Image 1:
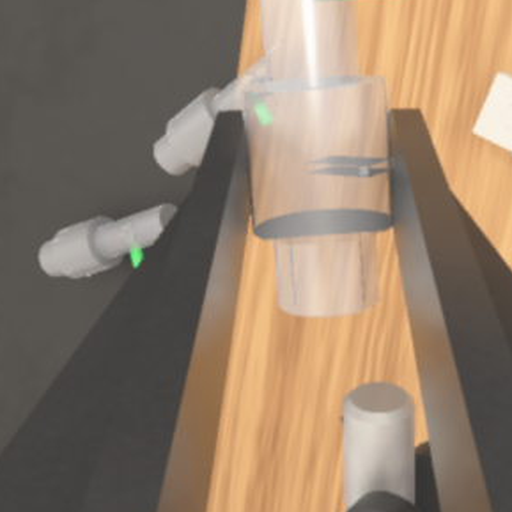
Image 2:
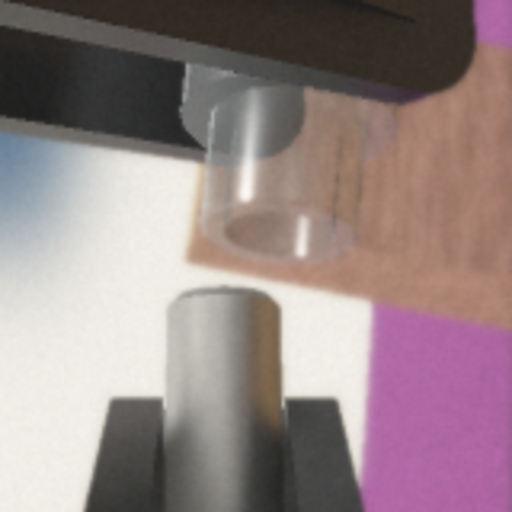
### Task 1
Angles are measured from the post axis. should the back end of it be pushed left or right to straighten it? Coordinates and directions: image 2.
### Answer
left
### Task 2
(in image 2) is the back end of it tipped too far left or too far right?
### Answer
right
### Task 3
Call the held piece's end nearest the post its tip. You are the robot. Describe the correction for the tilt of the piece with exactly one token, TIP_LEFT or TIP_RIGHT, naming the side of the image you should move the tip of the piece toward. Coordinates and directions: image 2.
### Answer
TIP_RIGHT
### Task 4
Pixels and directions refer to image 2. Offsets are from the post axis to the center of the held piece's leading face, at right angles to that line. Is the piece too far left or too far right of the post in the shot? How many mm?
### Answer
Right, 5 mm
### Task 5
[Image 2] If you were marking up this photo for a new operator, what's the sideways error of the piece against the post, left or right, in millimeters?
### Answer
Right, 5 mm
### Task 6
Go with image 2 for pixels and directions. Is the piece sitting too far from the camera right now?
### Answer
Yes
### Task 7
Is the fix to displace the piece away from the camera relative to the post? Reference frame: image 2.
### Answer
No
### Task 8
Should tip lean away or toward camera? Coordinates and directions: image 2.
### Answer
away
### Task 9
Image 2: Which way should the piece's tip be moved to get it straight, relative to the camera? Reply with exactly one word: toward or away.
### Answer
away
